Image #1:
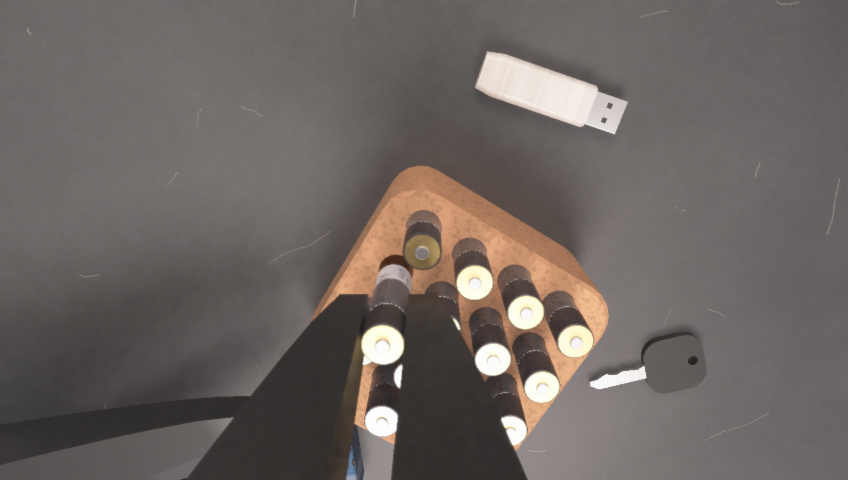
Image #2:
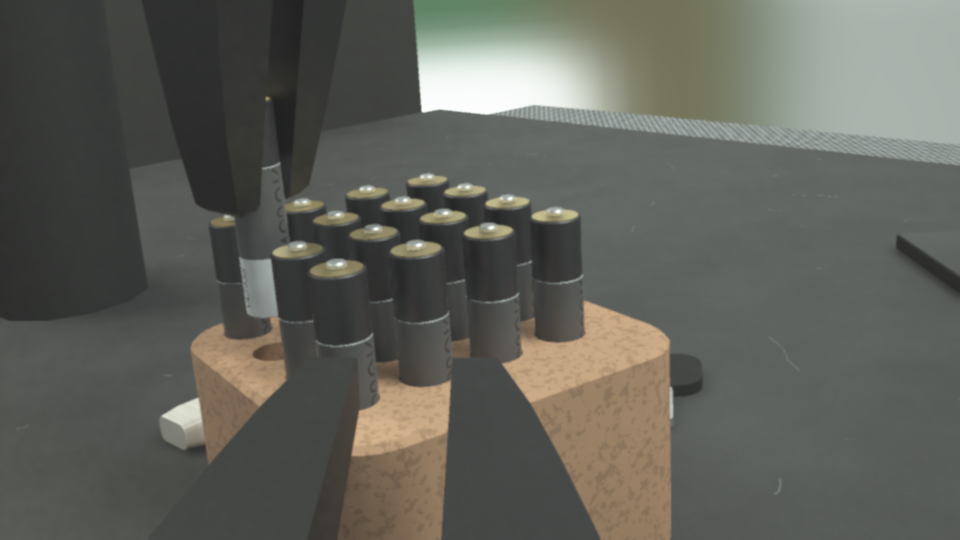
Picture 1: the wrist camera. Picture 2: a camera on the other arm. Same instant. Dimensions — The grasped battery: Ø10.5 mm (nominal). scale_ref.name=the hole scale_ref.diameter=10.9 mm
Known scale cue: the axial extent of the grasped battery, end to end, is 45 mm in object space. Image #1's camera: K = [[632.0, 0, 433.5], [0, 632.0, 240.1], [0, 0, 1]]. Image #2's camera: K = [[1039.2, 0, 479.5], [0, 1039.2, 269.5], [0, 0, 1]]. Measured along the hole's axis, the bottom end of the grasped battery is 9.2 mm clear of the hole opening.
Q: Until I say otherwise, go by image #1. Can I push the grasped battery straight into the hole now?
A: Yes. It's lined up and straight, so push it straight in.
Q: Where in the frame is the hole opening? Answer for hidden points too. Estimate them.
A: [396, 271]
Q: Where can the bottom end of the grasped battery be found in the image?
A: [394, 280]
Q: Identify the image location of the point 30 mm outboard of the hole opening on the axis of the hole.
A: [389, 307]
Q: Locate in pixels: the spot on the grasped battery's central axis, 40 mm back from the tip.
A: [384, 337]
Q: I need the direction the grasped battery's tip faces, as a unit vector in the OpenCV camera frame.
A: [0.00, -0.28, 0.96]
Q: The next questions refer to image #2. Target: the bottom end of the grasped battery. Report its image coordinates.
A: [272, 310]
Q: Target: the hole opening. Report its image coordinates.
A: [278, 351]
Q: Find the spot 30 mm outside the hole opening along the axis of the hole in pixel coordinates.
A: [260, 214]
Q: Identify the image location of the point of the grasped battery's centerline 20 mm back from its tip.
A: [260, 218]
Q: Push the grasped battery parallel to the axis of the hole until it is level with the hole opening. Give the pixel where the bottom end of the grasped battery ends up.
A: [278, 351]
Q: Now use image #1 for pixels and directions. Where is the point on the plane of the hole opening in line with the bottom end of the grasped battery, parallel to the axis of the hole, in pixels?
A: [396, 270]
